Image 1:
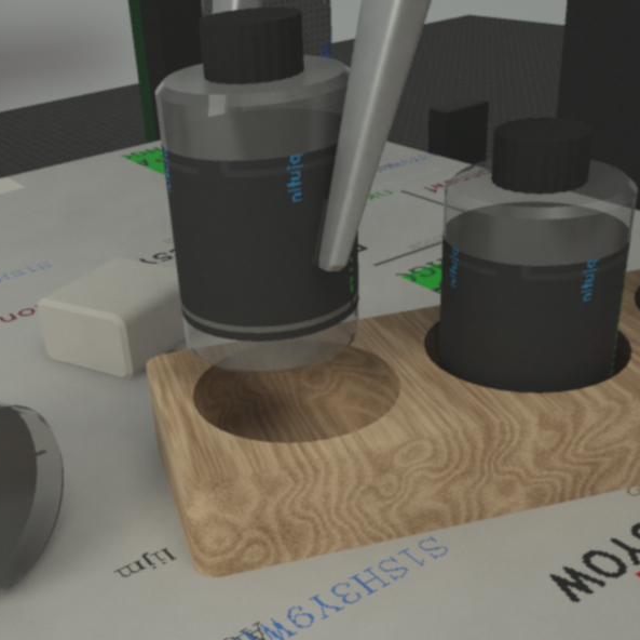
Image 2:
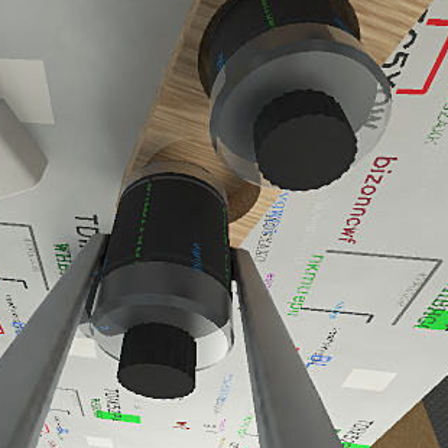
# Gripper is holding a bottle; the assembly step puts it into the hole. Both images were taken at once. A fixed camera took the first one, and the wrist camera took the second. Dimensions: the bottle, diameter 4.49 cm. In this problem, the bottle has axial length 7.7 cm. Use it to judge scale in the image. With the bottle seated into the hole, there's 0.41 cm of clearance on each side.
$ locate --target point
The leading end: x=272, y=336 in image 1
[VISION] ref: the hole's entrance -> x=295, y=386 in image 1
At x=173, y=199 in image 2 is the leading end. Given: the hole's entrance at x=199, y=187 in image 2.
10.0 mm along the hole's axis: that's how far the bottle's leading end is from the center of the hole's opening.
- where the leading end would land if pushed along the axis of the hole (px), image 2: x=175, y=184
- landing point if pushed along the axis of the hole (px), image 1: x=274, y=370
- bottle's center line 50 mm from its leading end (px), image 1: x=258, y=142
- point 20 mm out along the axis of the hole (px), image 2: x=198, y=219
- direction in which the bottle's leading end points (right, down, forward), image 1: [0.08, 0.85, 0.51]

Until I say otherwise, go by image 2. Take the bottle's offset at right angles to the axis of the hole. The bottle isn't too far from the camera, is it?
No, it isn't.
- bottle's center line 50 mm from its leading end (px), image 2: x=163, y=299
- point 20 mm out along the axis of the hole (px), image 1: x=291, y=315

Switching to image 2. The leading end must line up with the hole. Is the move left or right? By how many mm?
right, 11.0 mm

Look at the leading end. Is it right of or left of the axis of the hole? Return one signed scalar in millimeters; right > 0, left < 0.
-11.0
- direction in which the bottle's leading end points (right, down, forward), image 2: [0.12, -0.65, 0.75]

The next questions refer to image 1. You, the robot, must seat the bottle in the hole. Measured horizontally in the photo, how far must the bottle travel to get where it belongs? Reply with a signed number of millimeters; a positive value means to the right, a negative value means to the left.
+5.2 mm

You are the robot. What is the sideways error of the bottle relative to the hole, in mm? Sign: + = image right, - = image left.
-5.2 mm
